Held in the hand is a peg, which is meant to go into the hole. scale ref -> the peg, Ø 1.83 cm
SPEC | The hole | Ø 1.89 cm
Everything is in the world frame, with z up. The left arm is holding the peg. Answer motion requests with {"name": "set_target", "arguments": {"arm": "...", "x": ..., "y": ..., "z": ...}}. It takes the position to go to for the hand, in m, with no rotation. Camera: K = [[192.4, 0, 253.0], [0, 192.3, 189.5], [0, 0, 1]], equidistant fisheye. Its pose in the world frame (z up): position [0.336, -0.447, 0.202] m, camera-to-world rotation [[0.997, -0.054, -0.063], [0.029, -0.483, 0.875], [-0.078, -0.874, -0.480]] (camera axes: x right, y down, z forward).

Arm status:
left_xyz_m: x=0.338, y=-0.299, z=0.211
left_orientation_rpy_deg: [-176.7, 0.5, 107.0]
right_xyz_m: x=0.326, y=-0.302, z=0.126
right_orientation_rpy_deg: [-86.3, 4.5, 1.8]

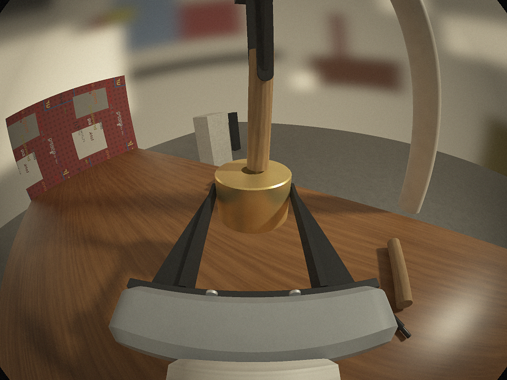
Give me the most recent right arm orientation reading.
[-86.3, 4.5, 1.8]
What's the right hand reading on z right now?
0.126 m
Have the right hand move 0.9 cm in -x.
{"name": "set_target", "arguments": {"arm": "right", "x": 0.317, "y": -0.302, "z": 0.126}}
